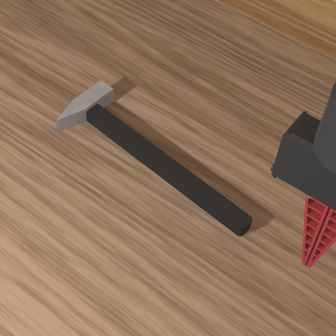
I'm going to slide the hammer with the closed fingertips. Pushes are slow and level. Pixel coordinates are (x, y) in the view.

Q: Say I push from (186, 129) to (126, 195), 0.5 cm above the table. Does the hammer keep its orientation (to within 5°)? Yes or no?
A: No
